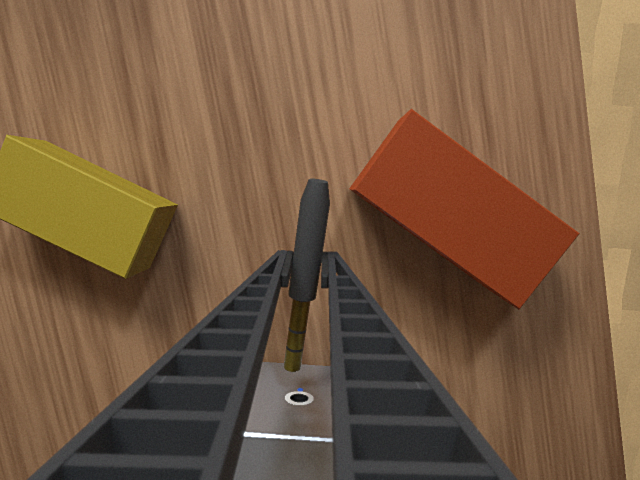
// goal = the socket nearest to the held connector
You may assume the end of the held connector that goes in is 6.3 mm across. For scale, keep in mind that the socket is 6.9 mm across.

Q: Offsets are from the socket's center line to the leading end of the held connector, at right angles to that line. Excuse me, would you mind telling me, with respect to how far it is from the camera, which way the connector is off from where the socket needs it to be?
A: Too far from the camera
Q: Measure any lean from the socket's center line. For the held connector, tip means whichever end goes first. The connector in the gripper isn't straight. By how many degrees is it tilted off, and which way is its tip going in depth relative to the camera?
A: 10°, tip away from the camera
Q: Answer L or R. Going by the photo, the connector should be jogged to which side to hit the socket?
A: R
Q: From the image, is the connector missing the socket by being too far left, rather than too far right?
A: Yes
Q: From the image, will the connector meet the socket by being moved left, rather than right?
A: No
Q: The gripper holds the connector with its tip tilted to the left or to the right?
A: The tip is tilted to the left.
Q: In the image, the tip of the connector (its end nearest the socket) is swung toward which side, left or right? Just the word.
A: left
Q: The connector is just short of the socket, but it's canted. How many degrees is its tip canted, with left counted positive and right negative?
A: +4°
